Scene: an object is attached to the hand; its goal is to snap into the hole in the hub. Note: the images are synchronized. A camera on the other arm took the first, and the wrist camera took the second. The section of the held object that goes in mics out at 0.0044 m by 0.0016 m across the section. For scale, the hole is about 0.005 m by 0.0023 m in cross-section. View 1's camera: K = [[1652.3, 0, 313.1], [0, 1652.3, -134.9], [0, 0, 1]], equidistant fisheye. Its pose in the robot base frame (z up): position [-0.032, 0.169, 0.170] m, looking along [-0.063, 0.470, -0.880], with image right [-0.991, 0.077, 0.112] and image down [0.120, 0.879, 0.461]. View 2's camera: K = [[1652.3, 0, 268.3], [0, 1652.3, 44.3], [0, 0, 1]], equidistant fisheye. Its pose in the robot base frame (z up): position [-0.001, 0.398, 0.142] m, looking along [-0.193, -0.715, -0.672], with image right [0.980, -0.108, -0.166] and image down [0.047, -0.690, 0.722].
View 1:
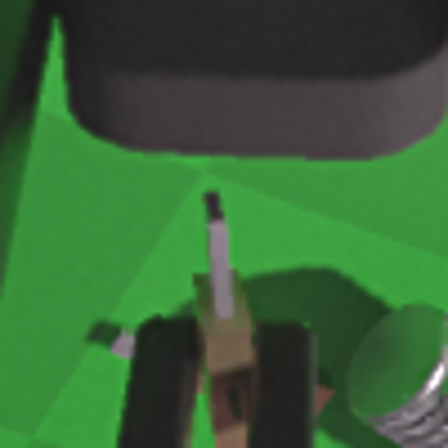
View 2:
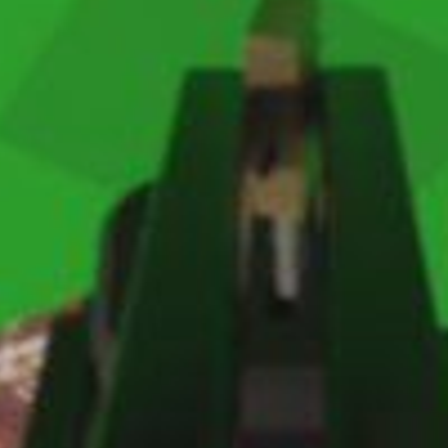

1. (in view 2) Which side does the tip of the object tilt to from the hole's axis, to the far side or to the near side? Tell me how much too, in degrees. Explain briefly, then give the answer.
If it were straight, the object would be seen about 34° from end-on
It's seen about 41° from end-on
Its rear end leans 41 - 34 = 7° to the far side, so its tip points to the near side
Answer: 7° to the near side
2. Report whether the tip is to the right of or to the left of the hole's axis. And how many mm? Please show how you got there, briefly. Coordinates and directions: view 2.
Tip at (293, 280), hole at (280, 297)
Gap along the axis ≈ 9.1 mm
Pushed straight in, it lands at (294, 330)
Its miss has a component of 13.4 px right
Scale that way ≈ 9.74 px/mm
Offset = 13.4 / 9.74 = 1.4 mm
Answer: 1.4 mm right
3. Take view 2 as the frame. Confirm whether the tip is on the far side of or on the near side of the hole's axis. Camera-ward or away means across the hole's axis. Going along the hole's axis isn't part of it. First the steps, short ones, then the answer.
View 2: tip at (293, 280), hole at (280, 297)
View 1: tip at (214, 206), hole at (231, 102)
Let g be the gap along the axis, d the offset away from view 2's camera, and s the offset to the right in view 2
s ≈ 1.4 mm
In view 2 it looks 1.7 mm out along the axis: 0.55 g + 0.83 d - 0.01 s = 1.7
In view 1 it looks 9.7 mm out along the axis: 0.82 g - 0.57 d - 0.08 s = 9.7
Solving: g = 9.2 mm, d = -4.0 mm
Answer: near side
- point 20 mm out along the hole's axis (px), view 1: (237, 267)
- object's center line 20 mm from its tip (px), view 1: (224, 343)
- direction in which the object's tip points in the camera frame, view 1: [-0.01, -0.83, -0.55]
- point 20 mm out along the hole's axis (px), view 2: (274, 180)
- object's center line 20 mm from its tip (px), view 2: (286, 133)
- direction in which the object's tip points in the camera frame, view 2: [0.04, 0.76, 0.65]
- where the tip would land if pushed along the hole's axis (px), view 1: (210, 127)
